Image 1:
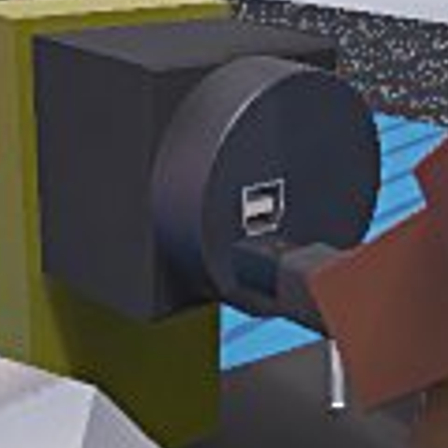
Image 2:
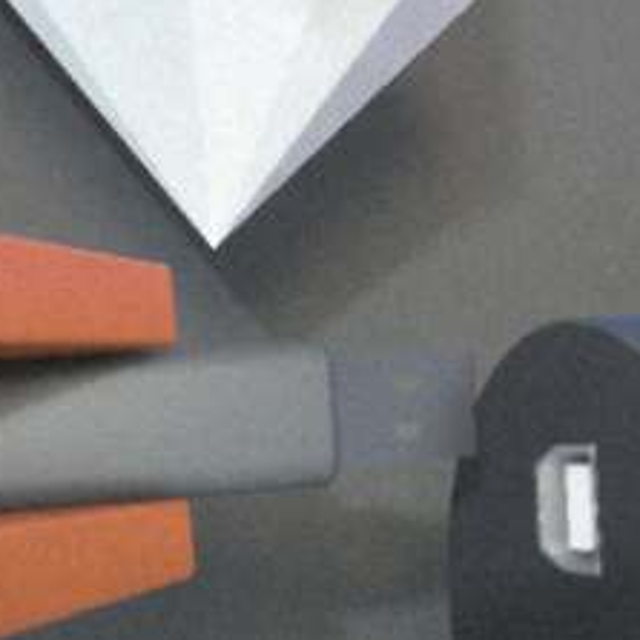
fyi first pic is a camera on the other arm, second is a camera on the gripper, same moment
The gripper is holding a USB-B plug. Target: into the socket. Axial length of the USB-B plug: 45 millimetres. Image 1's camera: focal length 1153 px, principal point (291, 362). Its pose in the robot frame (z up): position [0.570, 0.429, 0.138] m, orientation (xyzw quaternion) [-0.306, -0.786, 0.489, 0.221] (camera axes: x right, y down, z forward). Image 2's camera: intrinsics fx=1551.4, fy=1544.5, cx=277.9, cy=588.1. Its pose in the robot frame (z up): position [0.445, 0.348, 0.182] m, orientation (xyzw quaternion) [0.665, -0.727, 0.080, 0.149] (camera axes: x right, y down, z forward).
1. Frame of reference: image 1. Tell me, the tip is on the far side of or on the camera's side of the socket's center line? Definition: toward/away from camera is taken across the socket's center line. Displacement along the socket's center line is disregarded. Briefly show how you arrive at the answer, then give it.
Image 1: tip at (249, 259), socket at (263, 208)
Image 2: tip at (455, 404), socket at (566, 508)
Let g be the gap along the axis, d the offset away from image 1's camera, and s the offset downward in image 1
s ≈ 8.9 mm
In image 1 it looks 0.7 mm out along the axis: 0.72 g + 0.69 d - 0.02 s = 0.7
In image 2 it looks -8.9 mm across the axis (down is positive): 0.86 d - 0.51 s = -8.9
Solving: g = 6.1 mm, d = -5.1 mm
So: Camera's side
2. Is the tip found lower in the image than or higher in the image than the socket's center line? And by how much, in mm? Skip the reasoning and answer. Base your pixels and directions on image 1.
Lower, 8.9 mm
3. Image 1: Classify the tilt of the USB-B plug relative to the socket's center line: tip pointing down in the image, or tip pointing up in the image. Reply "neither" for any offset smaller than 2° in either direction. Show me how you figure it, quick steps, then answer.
Tip at (249, 259)
10 mm back along its center line: (290, 276)
If it were straight, that would be at (290, 276)
The difference has a component of 0.0 px up in the image
At about 6.17 px/mm, that's 0.0 / 6.17 = 0.0 mm
Its tail end leans asin(0.0 / 10) = 0° that way
So: neither
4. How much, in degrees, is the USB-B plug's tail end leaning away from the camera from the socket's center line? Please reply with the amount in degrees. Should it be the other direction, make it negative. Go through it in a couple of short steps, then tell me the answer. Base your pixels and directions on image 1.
Tip at (249, 259)
10 mm back along its center line: (290, 276)
If it were straight, that would be at (290, 276)
The difference has a component of 0.0 px away from the camera
At about 4.05 px/mm, that's 0.0 / 4.05 = 0.0 mm
Its tail end leans asin(0.0 / 10) = 0° that way
So: 0
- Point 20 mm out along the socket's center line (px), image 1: (346, 239)
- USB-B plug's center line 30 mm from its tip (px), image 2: (75, 431)
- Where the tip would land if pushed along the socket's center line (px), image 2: (524, 399)
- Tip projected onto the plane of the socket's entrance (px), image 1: (225, 249)
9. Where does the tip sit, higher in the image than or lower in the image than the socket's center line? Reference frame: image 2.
Higher
